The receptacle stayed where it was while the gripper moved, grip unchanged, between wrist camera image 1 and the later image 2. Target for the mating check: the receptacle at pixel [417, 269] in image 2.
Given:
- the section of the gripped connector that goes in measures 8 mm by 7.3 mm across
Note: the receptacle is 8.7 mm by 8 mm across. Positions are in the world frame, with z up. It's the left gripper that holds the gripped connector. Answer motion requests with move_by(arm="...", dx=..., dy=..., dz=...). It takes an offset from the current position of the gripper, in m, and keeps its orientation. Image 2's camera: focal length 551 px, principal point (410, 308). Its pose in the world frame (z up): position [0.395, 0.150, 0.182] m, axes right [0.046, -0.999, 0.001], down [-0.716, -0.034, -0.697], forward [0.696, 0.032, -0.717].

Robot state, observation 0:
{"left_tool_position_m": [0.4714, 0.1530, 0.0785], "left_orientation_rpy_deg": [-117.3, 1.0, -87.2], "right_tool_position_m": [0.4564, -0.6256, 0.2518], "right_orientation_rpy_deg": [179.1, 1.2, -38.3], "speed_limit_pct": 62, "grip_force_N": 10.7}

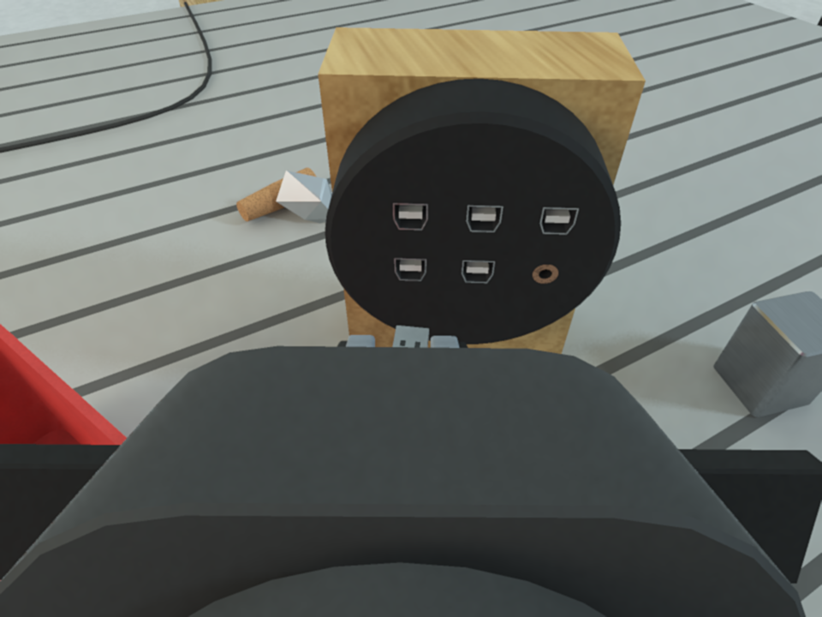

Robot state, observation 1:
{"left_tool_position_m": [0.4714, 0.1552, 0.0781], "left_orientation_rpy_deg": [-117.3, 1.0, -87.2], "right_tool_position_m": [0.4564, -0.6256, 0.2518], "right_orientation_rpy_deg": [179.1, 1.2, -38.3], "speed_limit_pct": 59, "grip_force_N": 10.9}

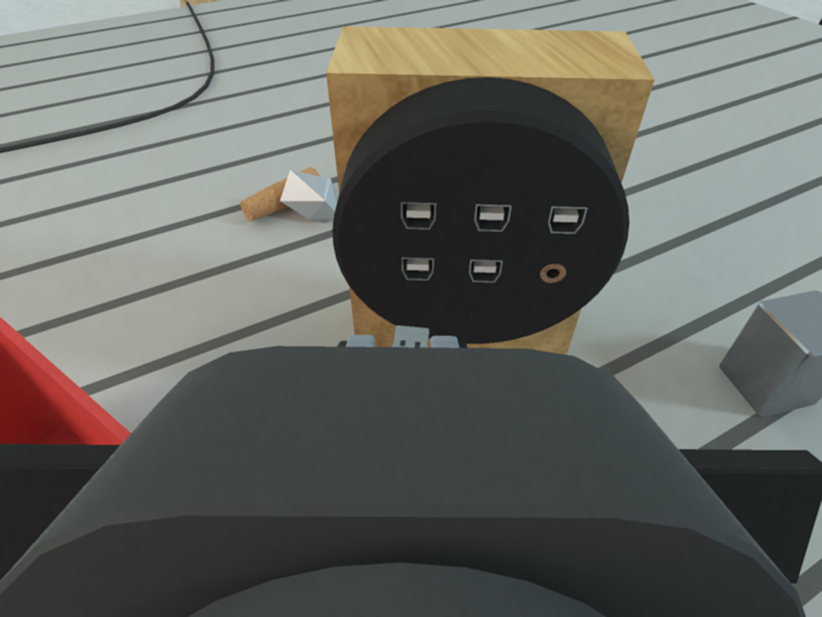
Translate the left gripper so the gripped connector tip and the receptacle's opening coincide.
move_by(arm="left", dx=0.0330, dy=-0.0001, dz=-0.0071)
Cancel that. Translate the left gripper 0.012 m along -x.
move_by(arm="left", dx=-0.0120, dy=0.0000, dz=0.0000)
